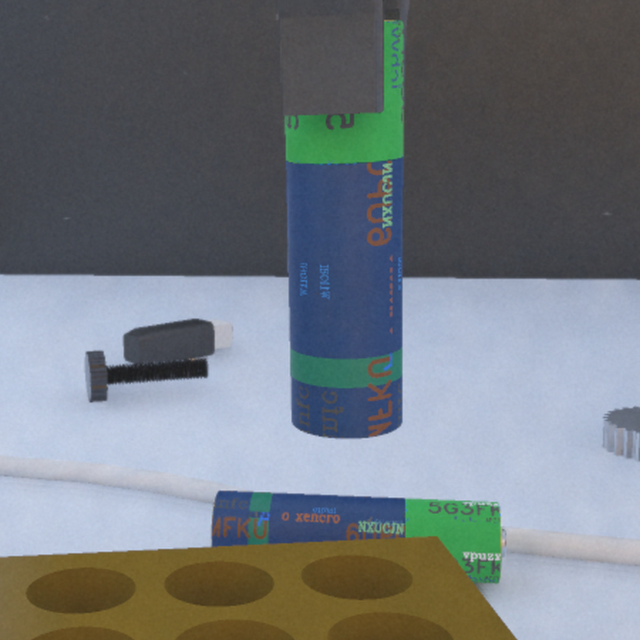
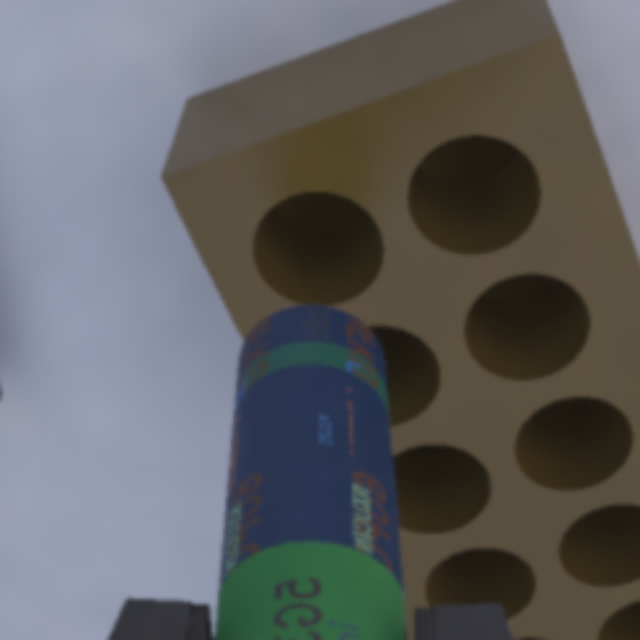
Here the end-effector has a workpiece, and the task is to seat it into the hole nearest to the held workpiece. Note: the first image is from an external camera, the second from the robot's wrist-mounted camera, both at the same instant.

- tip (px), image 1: (346, 422)
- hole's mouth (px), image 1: (356, 576)
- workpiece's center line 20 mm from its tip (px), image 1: (345, 306)
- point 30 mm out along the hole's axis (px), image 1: (355, 407)
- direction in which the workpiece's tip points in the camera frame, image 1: [0.05, 0.97, 0.23]
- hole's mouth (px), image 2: (318, 250)
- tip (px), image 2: (311, 365)
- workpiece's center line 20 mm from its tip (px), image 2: (311, 461)
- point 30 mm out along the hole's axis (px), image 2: (309, 366)
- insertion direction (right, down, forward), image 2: [-0.01, -0.32, 0.95]
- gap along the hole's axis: 27.3 mm
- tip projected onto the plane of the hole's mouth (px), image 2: (318, 260)
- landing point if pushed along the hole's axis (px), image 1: (347, 575)
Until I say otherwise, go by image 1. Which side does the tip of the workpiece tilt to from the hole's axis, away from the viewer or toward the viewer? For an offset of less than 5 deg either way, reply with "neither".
neither
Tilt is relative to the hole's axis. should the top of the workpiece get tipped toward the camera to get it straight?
no
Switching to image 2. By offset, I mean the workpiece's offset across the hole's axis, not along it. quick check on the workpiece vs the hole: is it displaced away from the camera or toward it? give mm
away from the camera, 1.6 mm
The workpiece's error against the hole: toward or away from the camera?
Away
